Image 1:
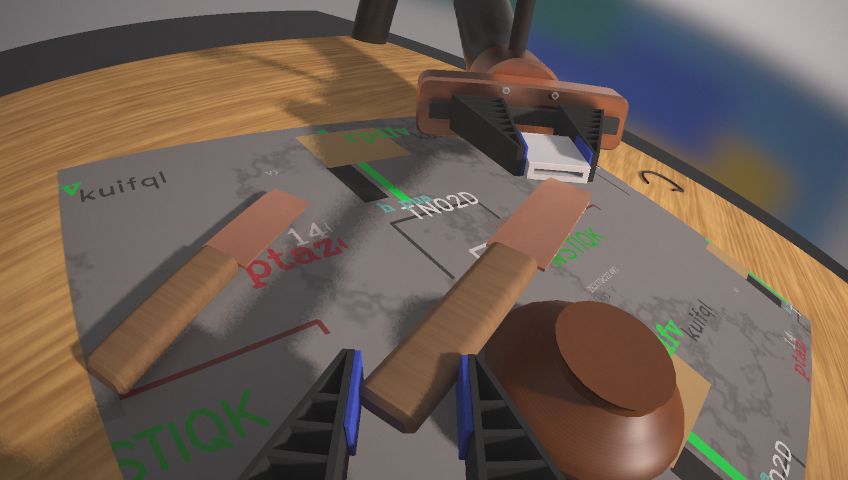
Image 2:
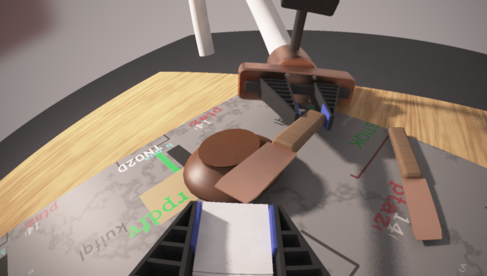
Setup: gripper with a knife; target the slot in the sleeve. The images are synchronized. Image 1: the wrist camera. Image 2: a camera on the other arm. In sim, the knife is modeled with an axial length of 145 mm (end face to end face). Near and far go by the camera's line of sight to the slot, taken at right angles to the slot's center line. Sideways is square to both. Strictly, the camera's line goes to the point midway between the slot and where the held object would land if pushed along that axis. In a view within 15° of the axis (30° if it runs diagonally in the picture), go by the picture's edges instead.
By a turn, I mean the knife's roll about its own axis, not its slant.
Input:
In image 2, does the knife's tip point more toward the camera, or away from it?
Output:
Toward
